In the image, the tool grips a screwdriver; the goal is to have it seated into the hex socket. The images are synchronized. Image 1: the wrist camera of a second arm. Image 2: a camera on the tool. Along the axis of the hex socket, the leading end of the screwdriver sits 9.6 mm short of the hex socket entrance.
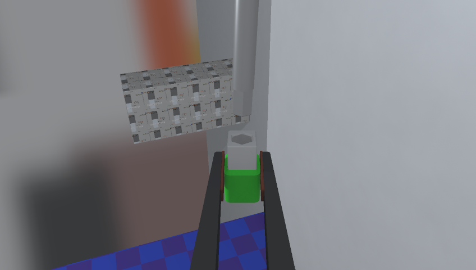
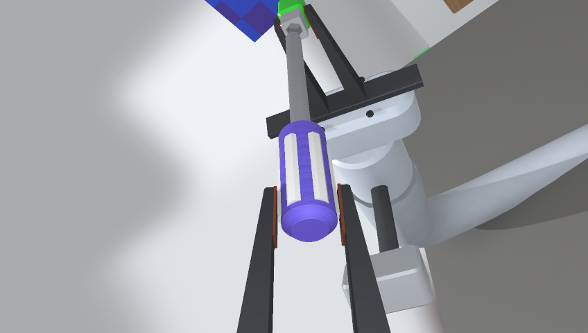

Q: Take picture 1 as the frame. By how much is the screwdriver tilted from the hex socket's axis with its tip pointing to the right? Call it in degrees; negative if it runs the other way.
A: -2
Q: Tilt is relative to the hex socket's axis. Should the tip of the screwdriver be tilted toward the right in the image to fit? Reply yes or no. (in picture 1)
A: yes
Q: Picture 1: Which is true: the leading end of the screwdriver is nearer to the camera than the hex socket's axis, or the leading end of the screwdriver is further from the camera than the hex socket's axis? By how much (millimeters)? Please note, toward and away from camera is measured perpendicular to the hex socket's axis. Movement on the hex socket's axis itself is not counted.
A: further, 1.8 mm
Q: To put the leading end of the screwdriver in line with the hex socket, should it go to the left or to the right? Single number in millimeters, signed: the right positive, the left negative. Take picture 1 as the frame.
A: 0.0
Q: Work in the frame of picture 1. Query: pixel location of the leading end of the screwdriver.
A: x=242, y=112
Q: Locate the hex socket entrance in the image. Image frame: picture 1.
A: x=242, y=137
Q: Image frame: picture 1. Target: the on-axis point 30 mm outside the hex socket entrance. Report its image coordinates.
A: x=242, y=60
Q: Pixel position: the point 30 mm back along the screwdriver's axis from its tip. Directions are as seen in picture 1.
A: x=245, y=30
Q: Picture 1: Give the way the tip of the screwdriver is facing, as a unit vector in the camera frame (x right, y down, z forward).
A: [-0.03, 0.87, 0.50]
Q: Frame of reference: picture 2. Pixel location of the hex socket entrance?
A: x=294, y=31
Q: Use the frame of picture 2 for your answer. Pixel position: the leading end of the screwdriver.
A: x=293, y=37
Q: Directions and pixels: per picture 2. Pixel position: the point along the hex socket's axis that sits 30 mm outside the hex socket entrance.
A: x=295, y=63
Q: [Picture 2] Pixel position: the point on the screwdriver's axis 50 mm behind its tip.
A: x=298, y=96
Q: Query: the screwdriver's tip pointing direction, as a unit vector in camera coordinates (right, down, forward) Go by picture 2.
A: [-0.04, -0.70, 0.72]
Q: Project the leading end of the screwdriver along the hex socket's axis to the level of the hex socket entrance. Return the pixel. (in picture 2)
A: x=293, y=28
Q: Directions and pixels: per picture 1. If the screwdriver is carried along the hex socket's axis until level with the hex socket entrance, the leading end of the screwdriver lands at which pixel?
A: x=242, y=135
